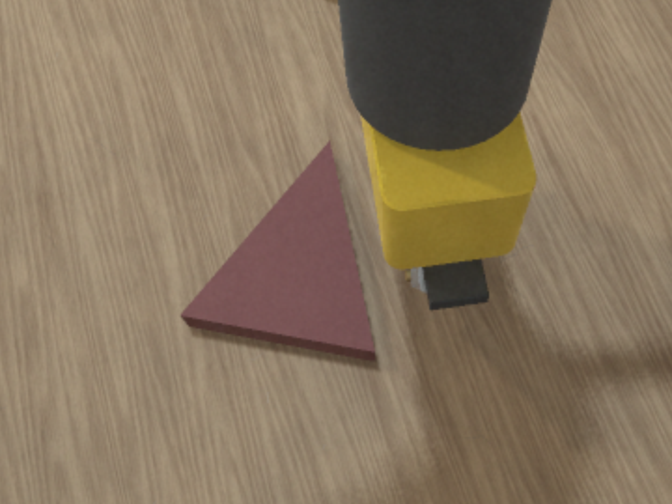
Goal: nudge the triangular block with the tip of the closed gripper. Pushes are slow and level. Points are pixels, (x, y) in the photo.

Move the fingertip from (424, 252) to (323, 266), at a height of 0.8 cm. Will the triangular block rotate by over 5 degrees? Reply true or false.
false
